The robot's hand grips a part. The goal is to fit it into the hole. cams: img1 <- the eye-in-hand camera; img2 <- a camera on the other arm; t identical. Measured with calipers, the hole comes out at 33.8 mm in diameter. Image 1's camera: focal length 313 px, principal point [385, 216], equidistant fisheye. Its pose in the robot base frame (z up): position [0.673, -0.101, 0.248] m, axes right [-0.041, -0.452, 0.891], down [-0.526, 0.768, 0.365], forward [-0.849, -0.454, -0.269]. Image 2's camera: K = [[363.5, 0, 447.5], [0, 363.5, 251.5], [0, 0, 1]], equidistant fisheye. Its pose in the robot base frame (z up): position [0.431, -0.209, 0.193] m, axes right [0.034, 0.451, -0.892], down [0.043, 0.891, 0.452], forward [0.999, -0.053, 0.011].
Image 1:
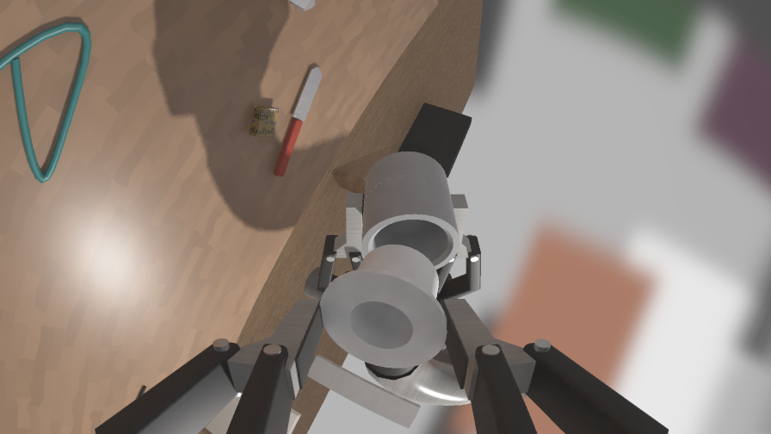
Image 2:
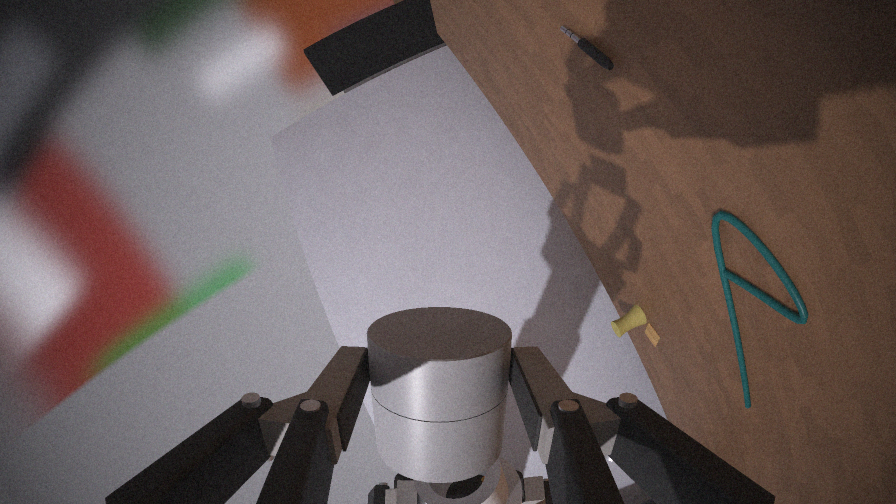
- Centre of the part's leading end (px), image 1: [398, 279]
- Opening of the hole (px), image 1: [410, 248]
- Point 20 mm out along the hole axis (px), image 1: [413, 287]
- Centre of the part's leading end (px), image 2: [456, 472]
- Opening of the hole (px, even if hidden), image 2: [439, 440]
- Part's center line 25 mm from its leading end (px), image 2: [469, 493]
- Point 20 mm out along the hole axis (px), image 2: [439, 479]
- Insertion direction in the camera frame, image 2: [0.01, -0.99, -0.16]
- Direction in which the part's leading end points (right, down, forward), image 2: [-0.24, -0.83, -0.50]
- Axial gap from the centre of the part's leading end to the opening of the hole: 16.2 mm
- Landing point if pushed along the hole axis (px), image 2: [457, 439]
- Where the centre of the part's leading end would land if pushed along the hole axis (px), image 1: [397, 248]

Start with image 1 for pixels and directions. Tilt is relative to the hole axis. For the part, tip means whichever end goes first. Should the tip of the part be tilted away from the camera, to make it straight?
No

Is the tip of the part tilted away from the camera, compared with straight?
Yes

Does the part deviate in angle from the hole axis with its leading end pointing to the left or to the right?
Right

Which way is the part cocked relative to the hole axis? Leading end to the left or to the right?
Right

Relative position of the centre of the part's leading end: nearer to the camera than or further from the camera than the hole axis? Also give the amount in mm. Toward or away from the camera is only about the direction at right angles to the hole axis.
Nearer, 0.6 mm

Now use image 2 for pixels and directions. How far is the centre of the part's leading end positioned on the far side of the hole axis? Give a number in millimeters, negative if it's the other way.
0.2

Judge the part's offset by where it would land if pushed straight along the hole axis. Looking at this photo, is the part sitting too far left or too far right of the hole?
It's sitting too far right.

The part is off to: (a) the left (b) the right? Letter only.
b
